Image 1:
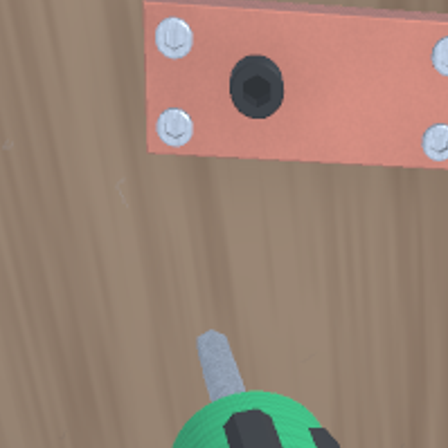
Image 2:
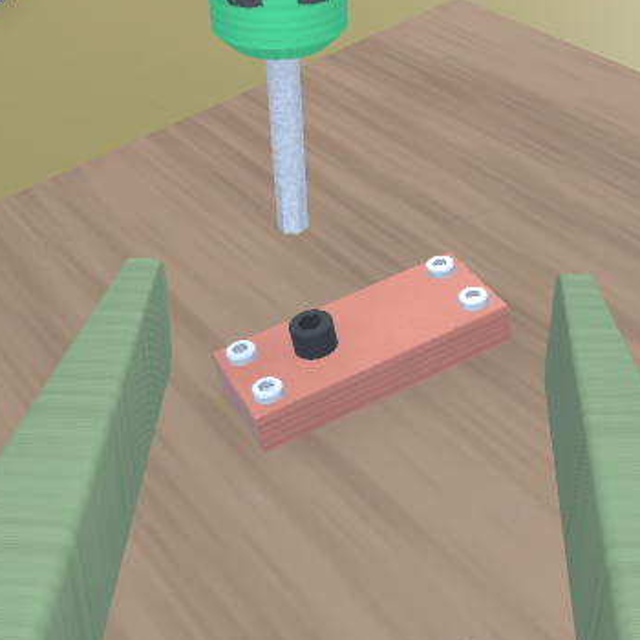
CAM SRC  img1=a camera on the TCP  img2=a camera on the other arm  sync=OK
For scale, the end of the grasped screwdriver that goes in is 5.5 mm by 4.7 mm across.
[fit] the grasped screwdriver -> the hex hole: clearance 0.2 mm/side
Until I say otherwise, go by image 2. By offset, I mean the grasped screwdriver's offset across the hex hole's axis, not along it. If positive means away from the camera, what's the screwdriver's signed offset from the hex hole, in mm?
-30.9 mm
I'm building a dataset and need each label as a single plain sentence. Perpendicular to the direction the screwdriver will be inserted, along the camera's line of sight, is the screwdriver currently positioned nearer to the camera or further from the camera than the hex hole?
It is positioned nearer to the camera.
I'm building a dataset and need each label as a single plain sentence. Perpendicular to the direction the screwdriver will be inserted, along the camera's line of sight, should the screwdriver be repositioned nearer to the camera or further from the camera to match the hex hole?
It should be repositioned further from the camera.
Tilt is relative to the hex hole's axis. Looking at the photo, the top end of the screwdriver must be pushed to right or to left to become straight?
left
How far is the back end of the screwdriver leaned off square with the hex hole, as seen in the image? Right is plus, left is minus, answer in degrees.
8°
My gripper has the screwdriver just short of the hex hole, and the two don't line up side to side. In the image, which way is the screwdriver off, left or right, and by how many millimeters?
Right, 1.1 mm
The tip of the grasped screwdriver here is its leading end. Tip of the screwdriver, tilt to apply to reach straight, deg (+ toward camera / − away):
-2°
